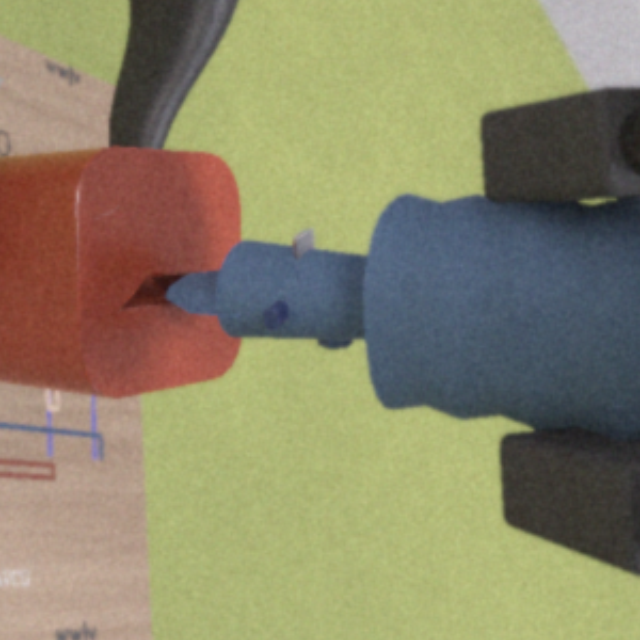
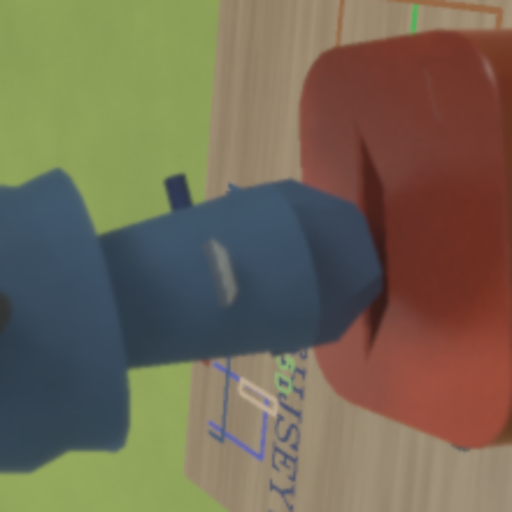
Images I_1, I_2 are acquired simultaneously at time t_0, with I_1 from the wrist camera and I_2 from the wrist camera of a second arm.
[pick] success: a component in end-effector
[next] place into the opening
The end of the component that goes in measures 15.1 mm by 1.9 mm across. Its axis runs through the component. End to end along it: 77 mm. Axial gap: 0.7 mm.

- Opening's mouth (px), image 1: [174, 289]
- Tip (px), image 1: [179, 283]
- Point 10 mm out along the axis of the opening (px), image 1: [241, 291]
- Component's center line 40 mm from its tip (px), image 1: [519, 308]
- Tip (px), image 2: [370, 245]
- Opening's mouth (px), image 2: [372, 242]
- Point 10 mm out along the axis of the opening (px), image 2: [273, 248]
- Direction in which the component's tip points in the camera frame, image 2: [0.96, -0.16, 0.22]
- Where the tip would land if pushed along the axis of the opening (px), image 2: [377, 245]
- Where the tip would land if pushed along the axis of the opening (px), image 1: [175, 283]

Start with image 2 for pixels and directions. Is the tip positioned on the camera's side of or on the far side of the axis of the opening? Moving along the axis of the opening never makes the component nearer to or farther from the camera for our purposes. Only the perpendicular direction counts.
Camera's side

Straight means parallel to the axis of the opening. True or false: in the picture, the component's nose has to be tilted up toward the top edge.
False

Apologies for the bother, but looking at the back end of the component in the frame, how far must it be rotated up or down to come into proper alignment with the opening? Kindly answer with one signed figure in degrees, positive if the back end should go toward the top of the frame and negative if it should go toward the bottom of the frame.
+8°

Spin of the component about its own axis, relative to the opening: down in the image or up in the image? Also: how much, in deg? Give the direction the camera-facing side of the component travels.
Up, 15 deg

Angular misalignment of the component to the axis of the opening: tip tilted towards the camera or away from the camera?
Towards

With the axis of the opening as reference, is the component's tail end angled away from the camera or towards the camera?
Away

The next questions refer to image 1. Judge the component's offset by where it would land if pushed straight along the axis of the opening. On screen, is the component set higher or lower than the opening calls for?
higher
